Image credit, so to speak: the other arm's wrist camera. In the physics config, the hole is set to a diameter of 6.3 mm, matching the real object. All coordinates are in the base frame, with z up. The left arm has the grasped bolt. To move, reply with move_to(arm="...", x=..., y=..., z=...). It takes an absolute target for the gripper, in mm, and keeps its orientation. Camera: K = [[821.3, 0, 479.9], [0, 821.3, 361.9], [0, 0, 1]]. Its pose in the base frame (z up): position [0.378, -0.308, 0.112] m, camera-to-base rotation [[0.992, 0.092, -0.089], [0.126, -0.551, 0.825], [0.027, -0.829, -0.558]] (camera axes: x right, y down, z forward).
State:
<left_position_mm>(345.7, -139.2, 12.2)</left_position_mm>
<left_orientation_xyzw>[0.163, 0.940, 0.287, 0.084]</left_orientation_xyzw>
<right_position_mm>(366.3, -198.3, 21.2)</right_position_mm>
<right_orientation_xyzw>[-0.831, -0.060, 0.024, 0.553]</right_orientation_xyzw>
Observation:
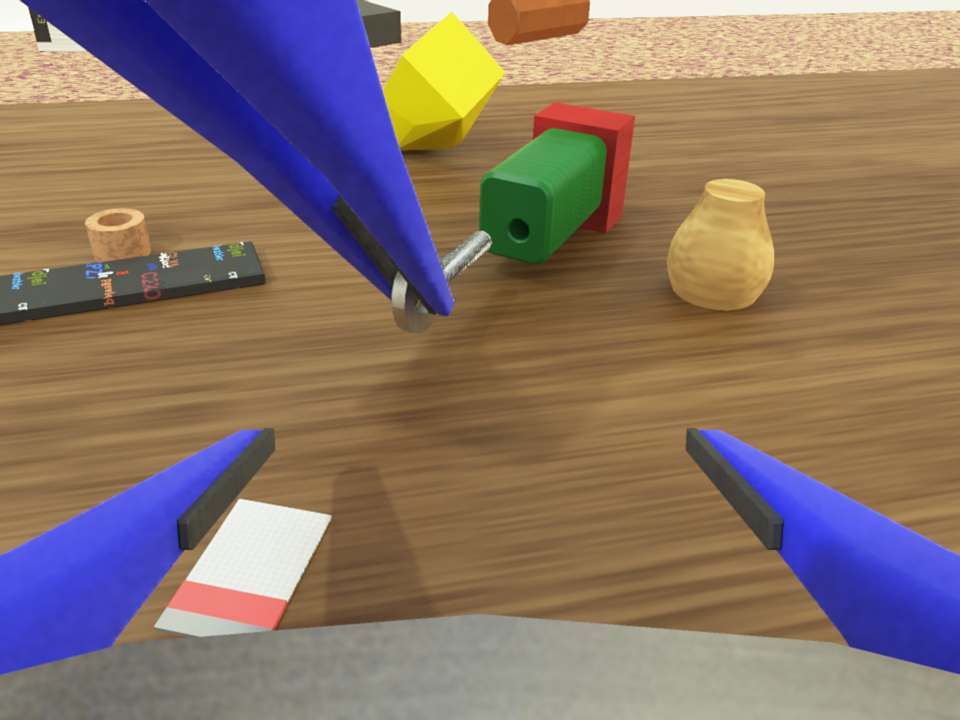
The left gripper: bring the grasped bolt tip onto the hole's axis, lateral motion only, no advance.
move_to(arm="left", x=351.7, y=-141.3, z=12.9)
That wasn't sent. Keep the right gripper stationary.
move_to(arm="right", x=366.3, y=-198.3, z=21.2)
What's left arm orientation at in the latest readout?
[0.163, 0.940, 0.287, 0.084]
